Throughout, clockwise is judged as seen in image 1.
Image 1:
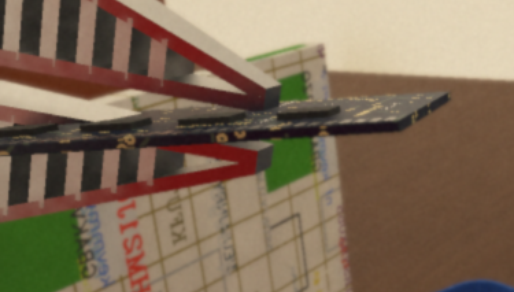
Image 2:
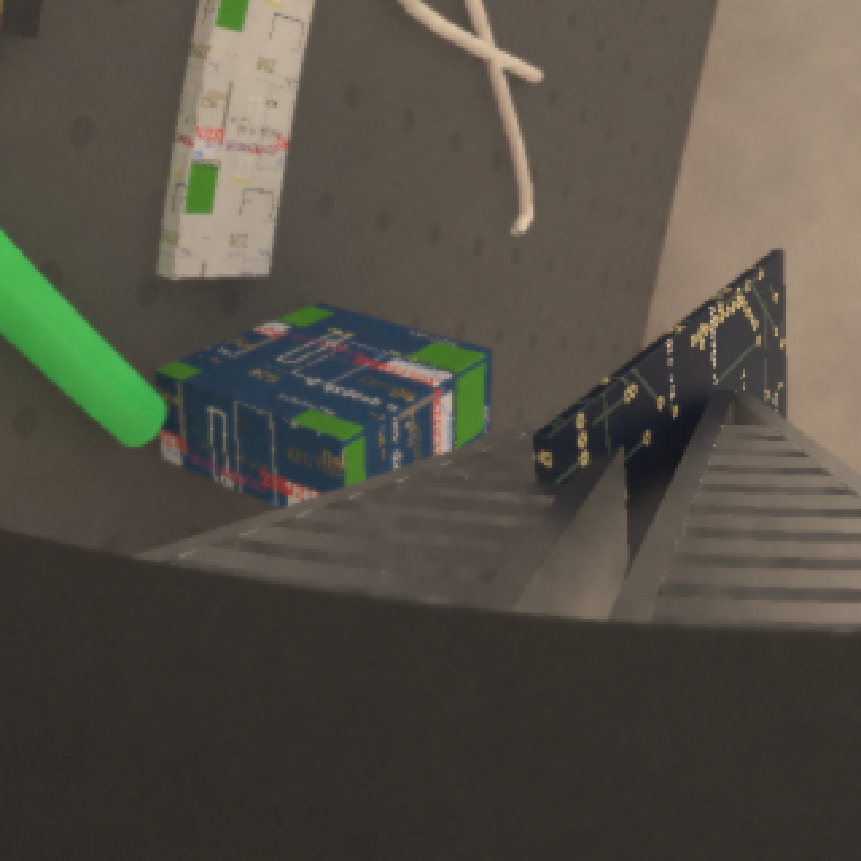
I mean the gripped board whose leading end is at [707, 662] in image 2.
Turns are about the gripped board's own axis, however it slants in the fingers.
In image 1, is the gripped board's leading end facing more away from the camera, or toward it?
Toward

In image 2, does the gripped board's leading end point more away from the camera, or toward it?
Away

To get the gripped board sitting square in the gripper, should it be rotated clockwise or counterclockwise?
Clockwise
